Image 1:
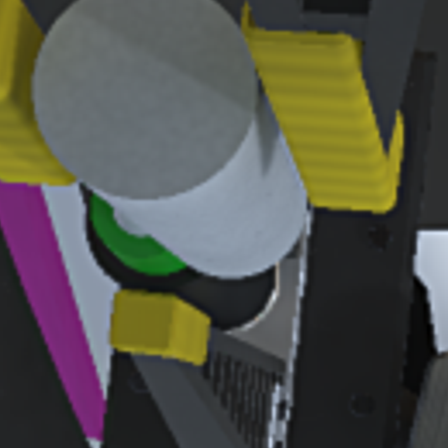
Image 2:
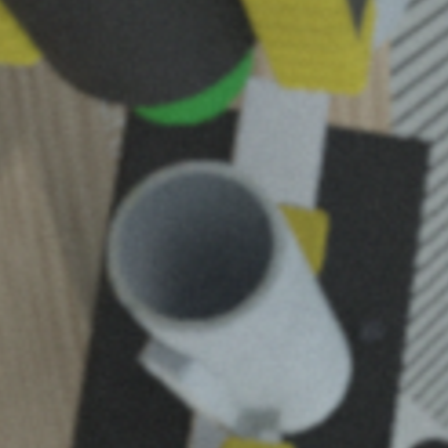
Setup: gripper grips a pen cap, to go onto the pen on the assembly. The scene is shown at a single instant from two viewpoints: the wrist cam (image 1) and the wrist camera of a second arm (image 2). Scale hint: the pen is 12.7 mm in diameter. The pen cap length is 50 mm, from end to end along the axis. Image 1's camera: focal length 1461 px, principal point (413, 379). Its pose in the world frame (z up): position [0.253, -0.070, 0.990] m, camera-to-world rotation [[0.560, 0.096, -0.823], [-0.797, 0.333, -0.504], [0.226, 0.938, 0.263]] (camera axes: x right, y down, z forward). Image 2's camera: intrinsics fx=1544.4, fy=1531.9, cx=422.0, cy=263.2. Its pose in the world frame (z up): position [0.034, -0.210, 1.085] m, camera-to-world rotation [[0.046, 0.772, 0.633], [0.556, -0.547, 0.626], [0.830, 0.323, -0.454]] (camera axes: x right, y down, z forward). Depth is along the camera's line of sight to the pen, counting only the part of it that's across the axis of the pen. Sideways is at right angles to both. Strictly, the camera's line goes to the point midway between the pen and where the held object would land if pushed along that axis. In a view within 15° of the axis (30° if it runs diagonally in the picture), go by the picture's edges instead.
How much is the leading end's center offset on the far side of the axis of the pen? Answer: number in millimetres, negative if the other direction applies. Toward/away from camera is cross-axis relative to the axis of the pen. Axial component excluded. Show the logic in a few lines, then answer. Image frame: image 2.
Image 2: leading end at (196, 246), pen at (200, 90)
Image 1: leading end at (231, 203), pen at (129, 197)
Let g be the gap along the axis, d the offset away from image 2's camera, and s the offset to the right in image 2
s ≈ -7.2 mm
In image 2 it looks 11.6 mm out along the axis: 0.42 g - 0.9 d - 0.06 s = 11.6
In image 1 it looks -8.2 mm out along the axis: 0.24 g + 0.97 d + 0.07 s = -8.2
Solving: g = 6.3 mm, d = -9.5 mm
So: -9.5

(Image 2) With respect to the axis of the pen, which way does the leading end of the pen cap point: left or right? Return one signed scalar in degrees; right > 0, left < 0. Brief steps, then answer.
Leading end at (196, 246)
50 mm back along its center line: (282, 366)
If it were straight, that would be at (282, 366)
The difference has a component of 0.0 px right
At about 8.61 px/mm, that's 0.0 / 8.61 = 0.0 mm
Its rear end leans asin(0.0 / 50) = 0° that way
So: 0

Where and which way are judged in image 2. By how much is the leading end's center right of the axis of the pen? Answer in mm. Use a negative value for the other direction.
-7.2
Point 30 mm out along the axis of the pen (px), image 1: (64, 141)
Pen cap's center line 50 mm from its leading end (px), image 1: (145, 88)
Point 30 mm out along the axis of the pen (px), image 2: (259, 201)
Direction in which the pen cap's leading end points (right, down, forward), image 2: [-0.06, -0.27, -0.96]
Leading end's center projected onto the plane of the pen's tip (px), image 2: (180, 225)
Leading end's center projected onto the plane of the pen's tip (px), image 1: (238, 212)
